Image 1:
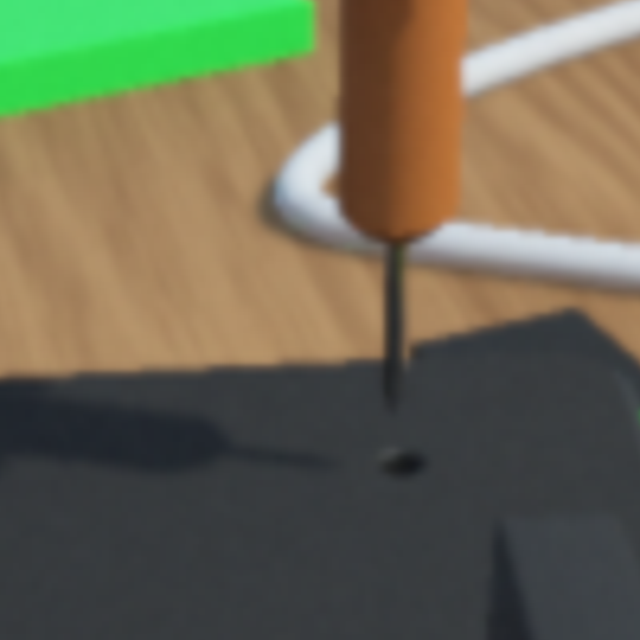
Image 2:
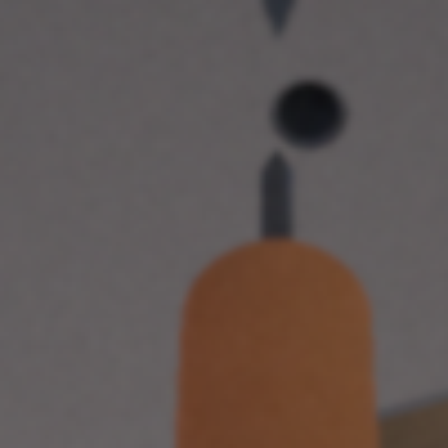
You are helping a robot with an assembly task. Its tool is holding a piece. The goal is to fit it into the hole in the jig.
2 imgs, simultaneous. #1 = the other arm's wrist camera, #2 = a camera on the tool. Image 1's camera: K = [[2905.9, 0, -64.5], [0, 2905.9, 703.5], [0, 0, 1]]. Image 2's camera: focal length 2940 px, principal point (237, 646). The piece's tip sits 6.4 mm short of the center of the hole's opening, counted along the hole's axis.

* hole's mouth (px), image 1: (401, 462)
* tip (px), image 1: (392, 415)
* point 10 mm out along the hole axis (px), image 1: (403, 371)
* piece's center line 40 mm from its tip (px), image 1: (402, 15)
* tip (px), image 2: (276, 151)
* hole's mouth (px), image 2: (308, 114)
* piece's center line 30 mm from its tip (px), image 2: (276, 400)
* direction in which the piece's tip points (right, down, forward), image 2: [0.01, -0.59, 0.81]
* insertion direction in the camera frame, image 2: [0.01, -0.59, 0.81]
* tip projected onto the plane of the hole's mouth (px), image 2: (277, 106)
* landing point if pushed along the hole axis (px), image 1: (391, 472)
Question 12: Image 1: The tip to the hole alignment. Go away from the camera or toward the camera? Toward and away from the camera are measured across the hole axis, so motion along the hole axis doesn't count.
away
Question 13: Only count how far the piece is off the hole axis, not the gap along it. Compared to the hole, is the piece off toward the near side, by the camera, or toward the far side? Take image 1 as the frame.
Toward the near side, 1.9 mm.
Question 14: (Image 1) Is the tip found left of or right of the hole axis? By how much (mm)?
left, 0.9 mm
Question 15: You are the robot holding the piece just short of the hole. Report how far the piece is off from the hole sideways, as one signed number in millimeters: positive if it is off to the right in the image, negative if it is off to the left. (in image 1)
-0.9 mm
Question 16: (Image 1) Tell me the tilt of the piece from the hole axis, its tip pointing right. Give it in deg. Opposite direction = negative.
0
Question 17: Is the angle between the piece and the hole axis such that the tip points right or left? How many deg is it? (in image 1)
0°
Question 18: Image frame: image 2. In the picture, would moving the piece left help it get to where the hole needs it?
No
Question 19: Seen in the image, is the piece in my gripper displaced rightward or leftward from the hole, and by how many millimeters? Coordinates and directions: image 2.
Leftward, 2.1 mm
